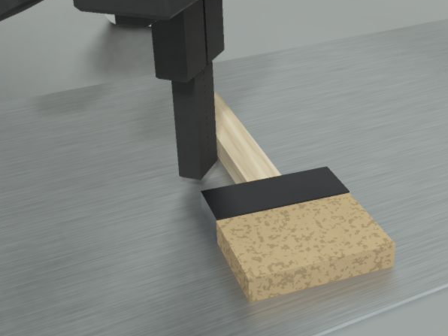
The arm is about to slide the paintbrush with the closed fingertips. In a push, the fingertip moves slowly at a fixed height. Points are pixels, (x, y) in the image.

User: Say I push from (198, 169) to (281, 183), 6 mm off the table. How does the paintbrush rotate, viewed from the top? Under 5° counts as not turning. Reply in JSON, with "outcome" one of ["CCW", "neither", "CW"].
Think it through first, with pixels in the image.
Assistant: In the image, it goes mostly right.
The center of mass is at (268, 193).
The push's line passes above the center of mass.
Pushing right, above the center of mass, turns it clockwise.
Answer: {"outcome": "CW"}
